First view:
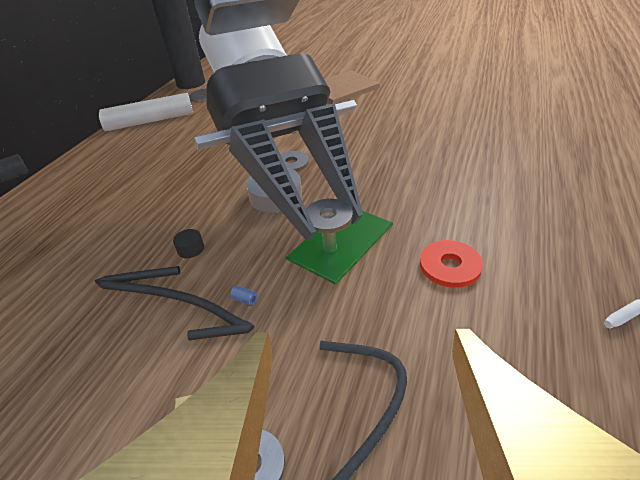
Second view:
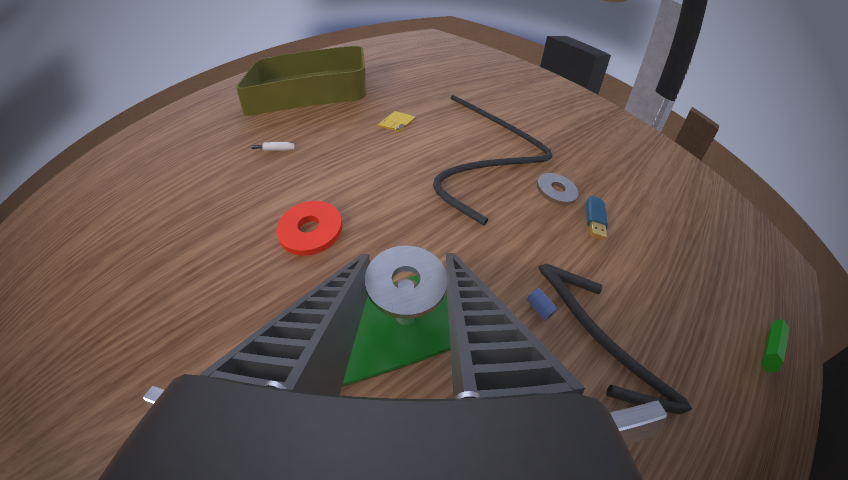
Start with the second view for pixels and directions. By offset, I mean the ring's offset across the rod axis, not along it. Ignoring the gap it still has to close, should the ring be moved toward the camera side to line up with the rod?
Yes
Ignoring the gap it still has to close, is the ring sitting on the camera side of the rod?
No
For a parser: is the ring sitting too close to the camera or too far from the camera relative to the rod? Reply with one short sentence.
It is too far from the camera.
